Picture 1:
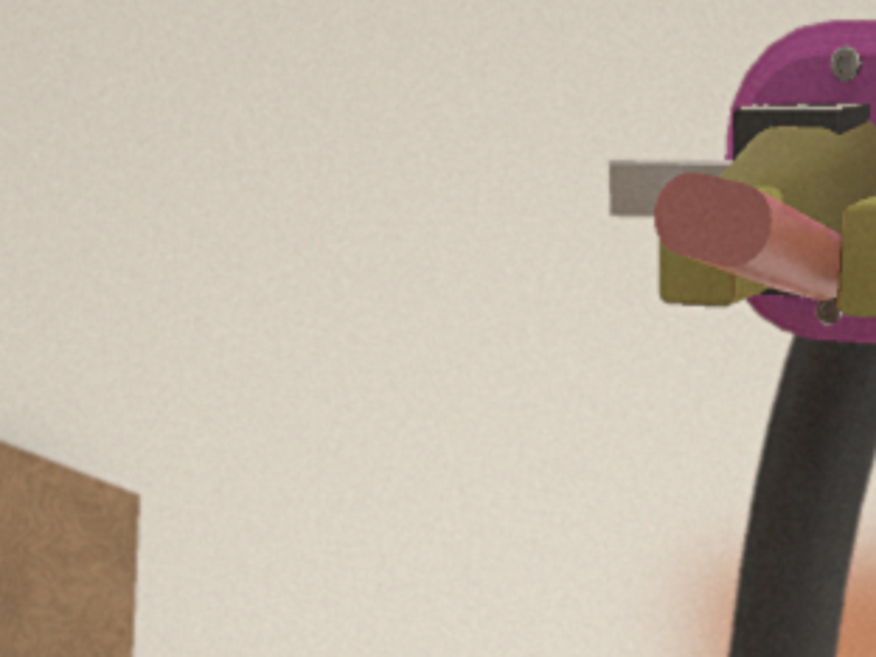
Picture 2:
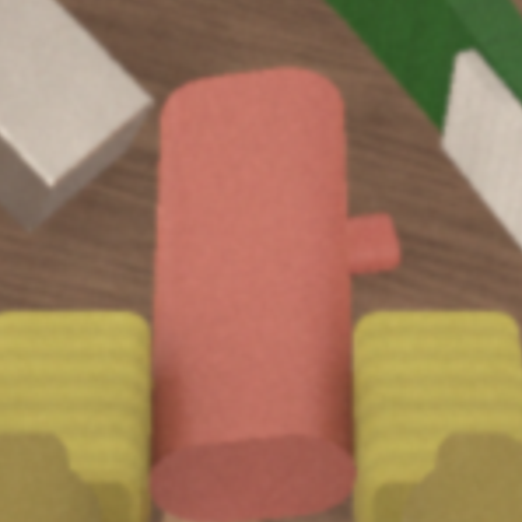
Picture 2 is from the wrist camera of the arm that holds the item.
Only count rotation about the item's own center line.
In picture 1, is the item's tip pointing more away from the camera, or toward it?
Toward

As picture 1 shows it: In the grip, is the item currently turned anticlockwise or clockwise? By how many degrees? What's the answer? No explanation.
10.2° clockwise

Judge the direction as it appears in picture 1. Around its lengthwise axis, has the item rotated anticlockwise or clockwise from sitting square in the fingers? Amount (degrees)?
10.2° clockwise

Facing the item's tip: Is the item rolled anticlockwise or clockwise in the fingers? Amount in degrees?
10.2° clockwise

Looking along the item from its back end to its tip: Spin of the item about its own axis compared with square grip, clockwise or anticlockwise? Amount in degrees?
10.2° anticlockwise
